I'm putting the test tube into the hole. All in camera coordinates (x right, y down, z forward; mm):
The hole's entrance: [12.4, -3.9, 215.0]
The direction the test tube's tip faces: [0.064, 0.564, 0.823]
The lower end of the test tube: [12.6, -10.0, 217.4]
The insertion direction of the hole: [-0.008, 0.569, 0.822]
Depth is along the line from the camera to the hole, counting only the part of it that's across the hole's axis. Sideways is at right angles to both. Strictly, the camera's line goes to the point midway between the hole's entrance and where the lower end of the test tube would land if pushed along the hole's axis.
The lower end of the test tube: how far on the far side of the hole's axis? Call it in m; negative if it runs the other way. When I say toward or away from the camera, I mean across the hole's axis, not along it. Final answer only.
0.0064

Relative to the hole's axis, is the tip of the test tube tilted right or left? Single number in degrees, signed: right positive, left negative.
4

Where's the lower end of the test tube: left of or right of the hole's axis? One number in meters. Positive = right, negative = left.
-0.0005

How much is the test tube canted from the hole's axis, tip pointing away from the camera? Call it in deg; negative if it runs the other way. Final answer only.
1
